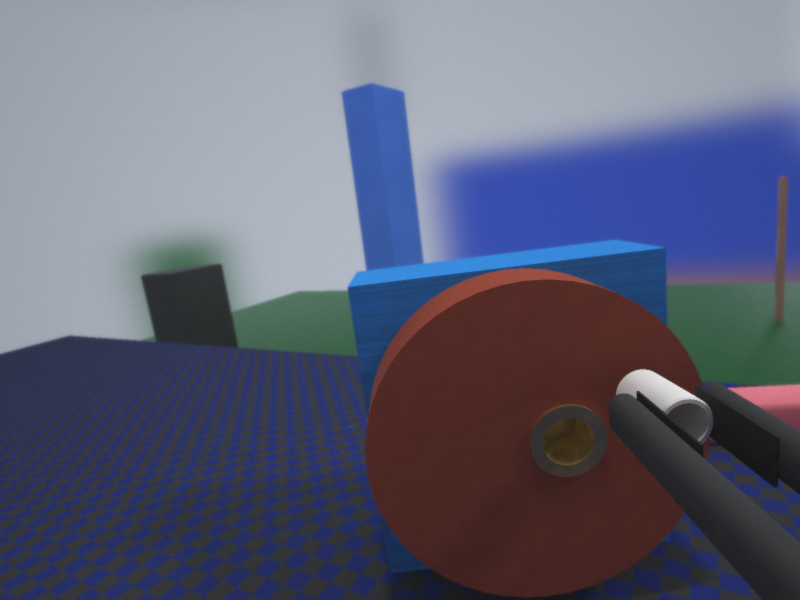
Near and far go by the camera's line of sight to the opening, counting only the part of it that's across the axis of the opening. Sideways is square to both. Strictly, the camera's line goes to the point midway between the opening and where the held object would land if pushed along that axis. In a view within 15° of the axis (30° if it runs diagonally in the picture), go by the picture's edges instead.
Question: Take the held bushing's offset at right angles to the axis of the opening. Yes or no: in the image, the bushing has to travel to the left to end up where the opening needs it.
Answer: Yes

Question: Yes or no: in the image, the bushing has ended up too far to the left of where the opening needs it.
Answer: No

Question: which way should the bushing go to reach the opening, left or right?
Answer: left

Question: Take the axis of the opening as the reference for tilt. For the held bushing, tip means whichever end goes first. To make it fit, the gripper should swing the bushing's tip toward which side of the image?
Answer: Right

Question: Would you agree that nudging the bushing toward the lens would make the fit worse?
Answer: Yes
